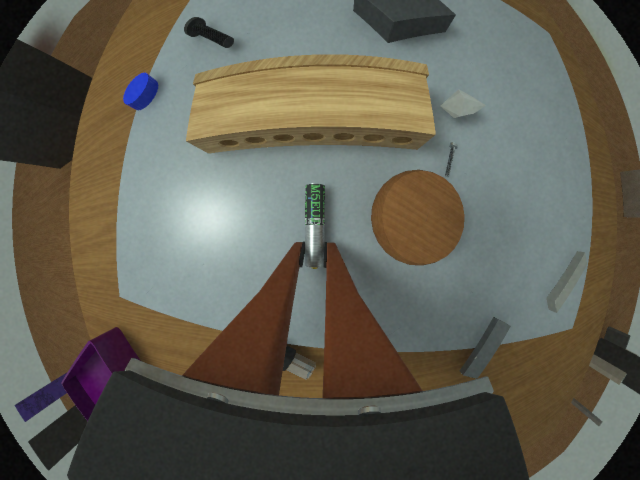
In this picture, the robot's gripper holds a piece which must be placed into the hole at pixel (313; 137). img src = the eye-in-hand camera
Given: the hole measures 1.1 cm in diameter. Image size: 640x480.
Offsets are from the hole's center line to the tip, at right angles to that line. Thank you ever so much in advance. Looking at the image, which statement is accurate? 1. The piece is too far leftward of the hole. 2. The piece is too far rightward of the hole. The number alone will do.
2

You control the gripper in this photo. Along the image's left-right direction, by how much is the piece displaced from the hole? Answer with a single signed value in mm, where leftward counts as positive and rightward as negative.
-1.2 mm

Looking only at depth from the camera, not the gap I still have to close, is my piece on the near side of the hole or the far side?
It's on the far side.
